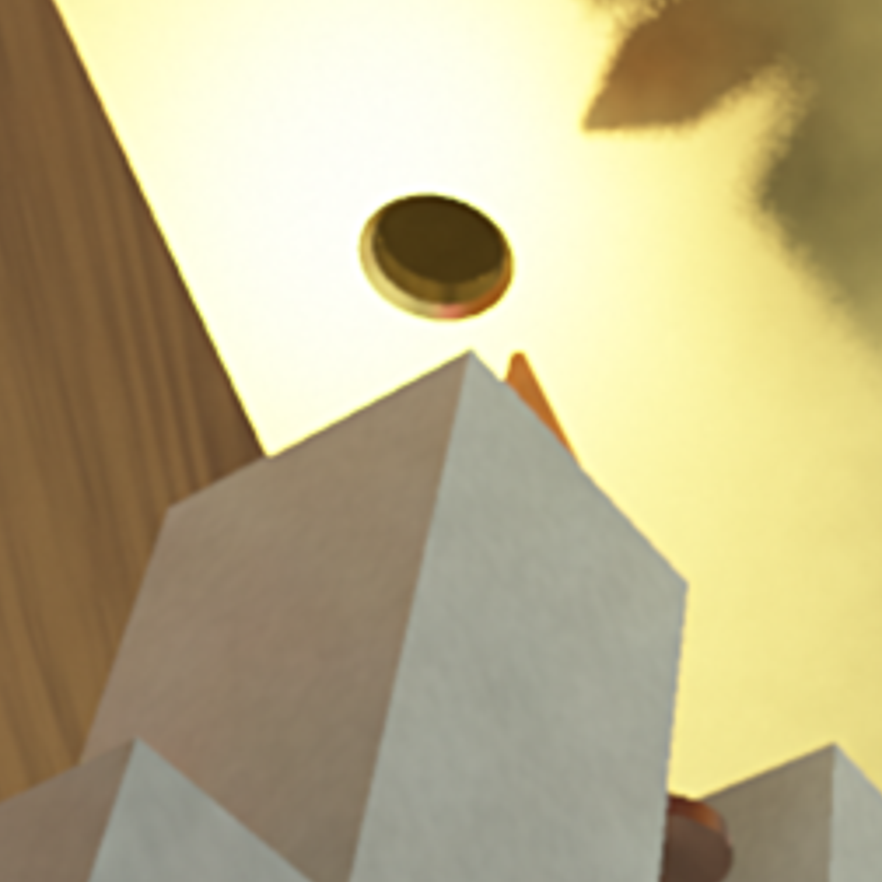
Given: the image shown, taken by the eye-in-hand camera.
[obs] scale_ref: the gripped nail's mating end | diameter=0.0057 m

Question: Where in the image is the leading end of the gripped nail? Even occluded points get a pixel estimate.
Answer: (517, 355)

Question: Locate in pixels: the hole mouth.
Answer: (436, 258)

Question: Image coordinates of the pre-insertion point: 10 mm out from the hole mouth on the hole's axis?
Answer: (403, 386)

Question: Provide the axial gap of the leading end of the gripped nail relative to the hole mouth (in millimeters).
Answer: 9.2

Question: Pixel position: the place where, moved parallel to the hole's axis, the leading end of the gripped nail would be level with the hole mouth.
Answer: (541, 238)

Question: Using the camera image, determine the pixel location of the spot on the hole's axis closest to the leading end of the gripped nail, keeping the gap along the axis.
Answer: (406, 375)

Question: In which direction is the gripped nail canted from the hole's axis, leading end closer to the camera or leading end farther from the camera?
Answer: Closer

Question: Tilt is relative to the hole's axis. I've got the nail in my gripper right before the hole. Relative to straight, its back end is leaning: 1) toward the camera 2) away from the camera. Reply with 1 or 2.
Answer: 2

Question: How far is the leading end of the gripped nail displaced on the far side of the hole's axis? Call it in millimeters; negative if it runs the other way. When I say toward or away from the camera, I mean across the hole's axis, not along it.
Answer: -2.7

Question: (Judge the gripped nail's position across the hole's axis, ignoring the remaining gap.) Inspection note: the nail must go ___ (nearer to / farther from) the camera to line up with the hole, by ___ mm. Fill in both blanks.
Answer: Farther from, 2.7 mm

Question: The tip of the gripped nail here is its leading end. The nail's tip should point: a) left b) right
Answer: b

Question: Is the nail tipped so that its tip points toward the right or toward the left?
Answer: Its tip points toward the left.

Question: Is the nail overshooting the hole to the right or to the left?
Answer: right

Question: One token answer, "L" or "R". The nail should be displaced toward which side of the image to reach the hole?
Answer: L
